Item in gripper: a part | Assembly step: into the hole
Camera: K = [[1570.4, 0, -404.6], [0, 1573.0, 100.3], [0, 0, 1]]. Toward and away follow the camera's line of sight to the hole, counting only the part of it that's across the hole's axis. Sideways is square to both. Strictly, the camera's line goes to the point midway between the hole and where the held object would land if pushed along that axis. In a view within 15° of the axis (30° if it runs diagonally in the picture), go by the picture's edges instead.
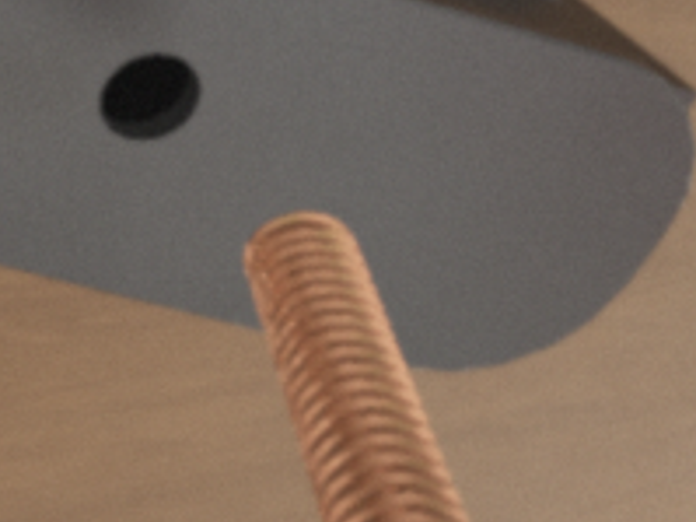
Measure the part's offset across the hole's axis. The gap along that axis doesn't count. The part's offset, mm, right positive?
3.2 mm
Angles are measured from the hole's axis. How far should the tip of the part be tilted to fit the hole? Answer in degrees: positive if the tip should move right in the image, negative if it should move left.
-9°
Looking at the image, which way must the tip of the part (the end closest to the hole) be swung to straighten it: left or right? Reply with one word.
left
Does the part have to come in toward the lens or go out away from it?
in
